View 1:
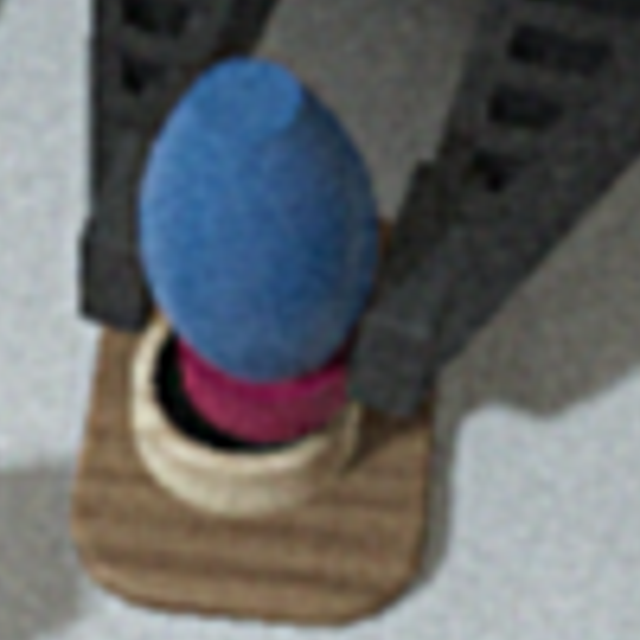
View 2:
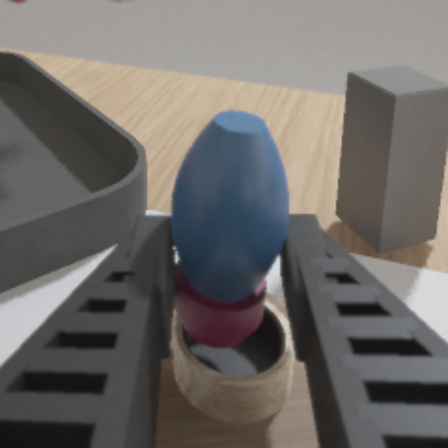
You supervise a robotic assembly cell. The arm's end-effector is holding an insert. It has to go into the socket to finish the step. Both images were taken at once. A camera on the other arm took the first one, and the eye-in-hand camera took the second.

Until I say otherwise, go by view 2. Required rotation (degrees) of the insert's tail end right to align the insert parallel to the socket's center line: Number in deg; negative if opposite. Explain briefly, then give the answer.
Tip at [214, 321]
30 mm back along its center line: [231, 185]
If it were straight, that would be at [218, 184]
The difference has a component of 12.9 px right
At about 5.5 px/mm, that's 12.9 / 5.5 = 2.3 mm
Its tail end leans asin(2.3 / 30) = 4° that way, so its tip points left
So: -4

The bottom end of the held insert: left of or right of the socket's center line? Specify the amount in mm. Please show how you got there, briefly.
Tip at [214, 321], socket at [233, 330]
Gap along the axis ≈ 0.7 mm
Pushed straight in, it lands at [214, 324]
Its miss has a component of 18.8 px left
Scale that way ≈ 5.2 px/mm
Offset = 18.8 / 5.2 = 3.6 mm
So: left, 3.6 mm
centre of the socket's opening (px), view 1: [245, 375]
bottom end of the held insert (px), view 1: [275, 390]
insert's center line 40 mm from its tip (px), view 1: [247, 122]
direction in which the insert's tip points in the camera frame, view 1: [0.17, 0.55, 0.82]
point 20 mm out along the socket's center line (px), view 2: [236, 240]
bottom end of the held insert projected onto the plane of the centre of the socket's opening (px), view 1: [275, 394]
